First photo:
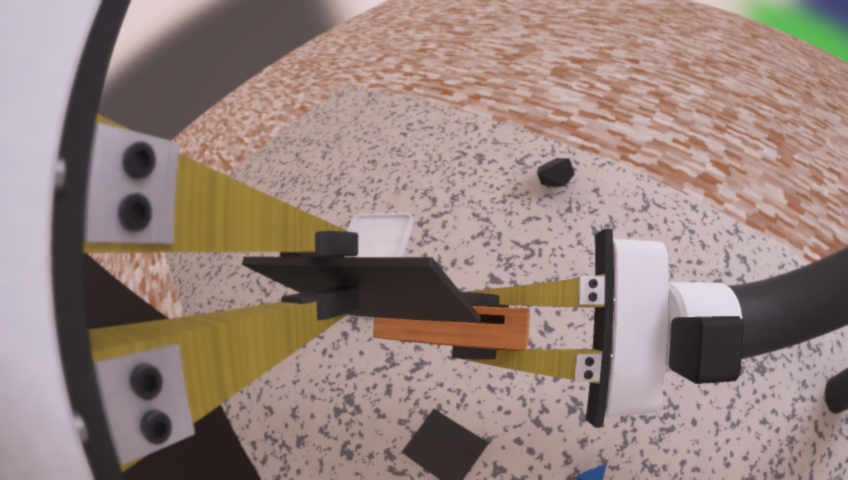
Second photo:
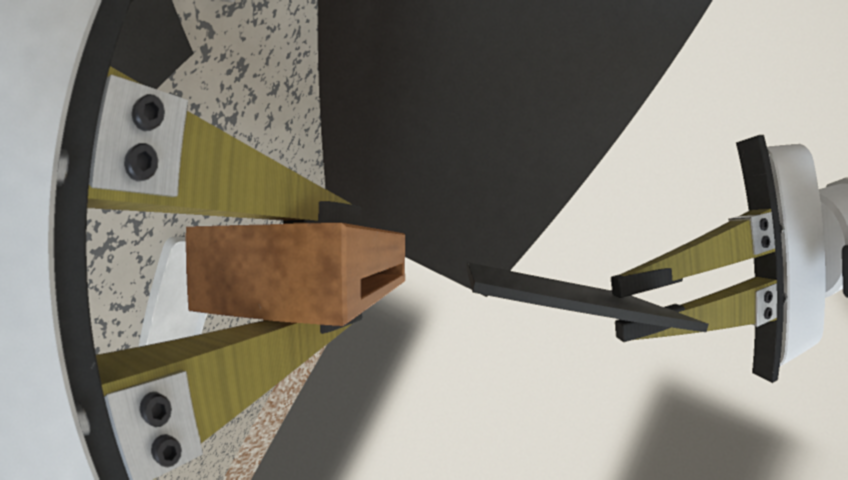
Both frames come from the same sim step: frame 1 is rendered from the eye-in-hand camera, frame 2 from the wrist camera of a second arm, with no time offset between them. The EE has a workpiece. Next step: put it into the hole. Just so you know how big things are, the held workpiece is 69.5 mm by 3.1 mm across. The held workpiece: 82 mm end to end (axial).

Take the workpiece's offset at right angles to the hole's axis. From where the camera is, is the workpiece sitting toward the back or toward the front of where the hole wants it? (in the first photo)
back
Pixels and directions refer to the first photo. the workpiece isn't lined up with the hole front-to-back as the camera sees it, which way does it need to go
forward, toward the camera
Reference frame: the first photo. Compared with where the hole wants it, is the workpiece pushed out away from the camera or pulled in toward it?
Pushed out
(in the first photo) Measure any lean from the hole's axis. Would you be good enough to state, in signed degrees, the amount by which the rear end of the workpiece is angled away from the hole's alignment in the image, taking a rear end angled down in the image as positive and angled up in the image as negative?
-11°
